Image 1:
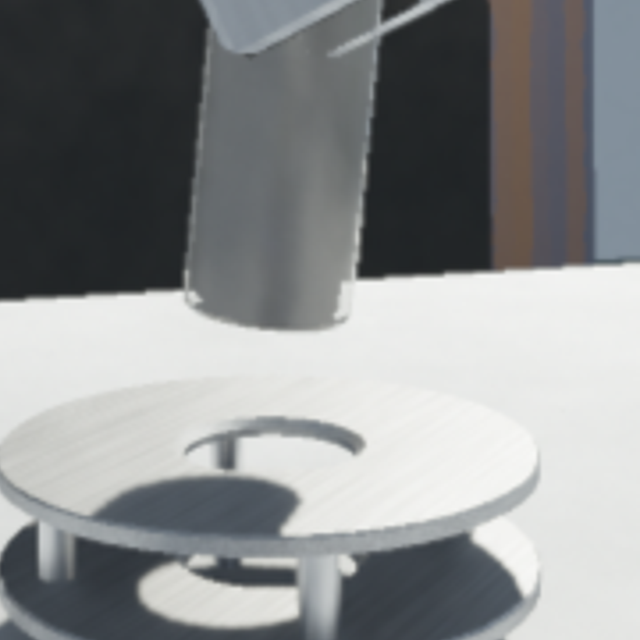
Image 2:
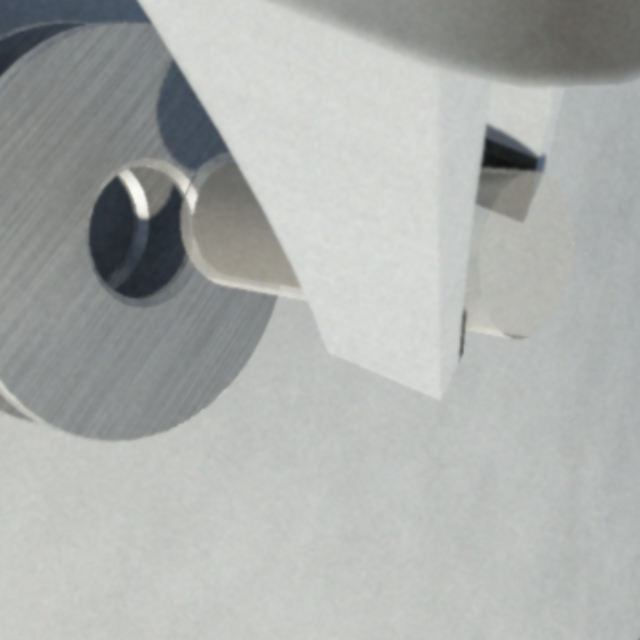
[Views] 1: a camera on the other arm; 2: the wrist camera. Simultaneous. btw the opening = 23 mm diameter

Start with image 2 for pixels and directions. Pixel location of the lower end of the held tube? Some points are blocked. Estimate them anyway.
(232, 218)
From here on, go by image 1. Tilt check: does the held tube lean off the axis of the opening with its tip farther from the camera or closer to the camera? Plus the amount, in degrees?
Closer, 1 deg
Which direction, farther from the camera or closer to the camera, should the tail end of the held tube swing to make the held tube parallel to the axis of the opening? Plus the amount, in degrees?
Closer, 1 deg
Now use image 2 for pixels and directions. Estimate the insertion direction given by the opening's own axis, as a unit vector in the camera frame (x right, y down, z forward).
[-0.86, -0.16, 0.49]
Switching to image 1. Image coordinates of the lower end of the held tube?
(266, 314)
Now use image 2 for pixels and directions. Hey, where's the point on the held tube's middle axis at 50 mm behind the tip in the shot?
(473, 249)
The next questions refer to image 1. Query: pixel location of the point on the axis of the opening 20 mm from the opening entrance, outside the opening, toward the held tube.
(267, 293)
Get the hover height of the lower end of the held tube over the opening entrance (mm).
18.2 mm
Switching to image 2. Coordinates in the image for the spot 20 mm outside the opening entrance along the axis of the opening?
(234, 246)
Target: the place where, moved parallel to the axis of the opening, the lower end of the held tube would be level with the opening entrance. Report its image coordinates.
(154, 208)
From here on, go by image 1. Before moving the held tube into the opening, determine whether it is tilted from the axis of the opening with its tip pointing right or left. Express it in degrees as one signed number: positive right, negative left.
-6
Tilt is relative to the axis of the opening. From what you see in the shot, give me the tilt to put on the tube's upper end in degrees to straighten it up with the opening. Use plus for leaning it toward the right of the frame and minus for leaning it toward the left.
-6°
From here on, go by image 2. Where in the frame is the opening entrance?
(149, 234)
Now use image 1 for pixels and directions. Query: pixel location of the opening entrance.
(269, 443)
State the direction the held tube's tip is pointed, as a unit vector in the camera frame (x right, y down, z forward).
[-0.10, 1.00, 0.02]
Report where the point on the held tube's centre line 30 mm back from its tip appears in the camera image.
(288, 85)
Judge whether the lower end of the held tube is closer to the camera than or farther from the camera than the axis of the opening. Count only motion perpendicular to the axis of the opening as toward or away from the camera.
Closer
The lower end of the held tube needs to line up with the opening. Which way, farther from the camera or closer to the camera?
Farther
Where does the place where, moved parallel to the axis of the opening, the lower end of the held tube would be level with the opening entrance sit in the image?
(268, 453)
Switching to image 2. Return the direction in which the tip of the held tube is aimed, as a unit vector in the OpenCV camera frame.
[-0.80, -0.16, 0.58]
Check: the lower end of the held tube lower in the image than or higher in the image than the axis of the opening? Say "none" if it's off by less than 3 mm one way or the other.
Higher
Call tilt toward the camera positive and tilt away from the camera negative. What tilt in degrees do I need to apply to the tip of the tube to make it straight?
+6°
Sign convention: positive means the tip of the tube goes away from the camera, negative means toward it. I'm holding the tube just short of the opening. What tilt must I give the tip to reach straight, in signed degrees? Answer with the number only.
-6
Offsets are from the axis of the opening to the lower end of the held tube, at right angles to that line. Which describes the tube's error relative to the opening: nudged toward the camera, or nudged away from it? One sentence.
It's nudged away from the camera.
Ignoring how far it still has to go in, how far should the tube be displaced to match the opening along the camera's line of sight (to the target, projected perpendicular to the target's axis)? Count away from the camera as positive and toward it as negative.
-0.7 mm
